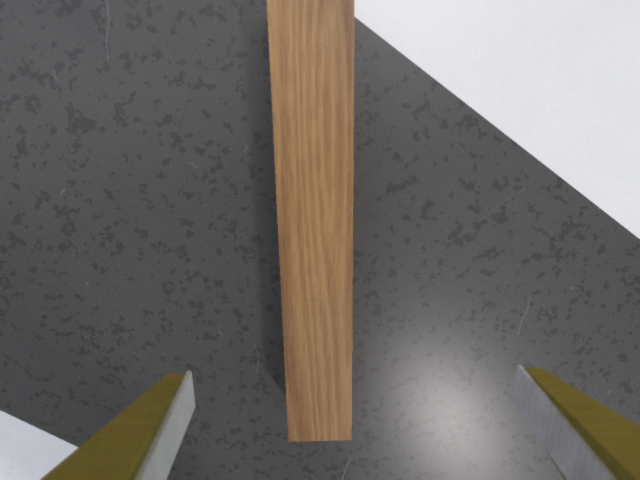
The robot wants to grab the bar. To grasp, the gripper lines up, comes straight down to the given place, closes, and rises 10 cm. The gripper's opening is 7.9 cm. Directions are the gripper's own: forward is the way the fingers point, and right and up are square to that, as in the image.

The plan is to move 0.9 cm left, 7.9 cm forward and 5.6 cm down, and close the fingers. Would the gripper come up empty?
No
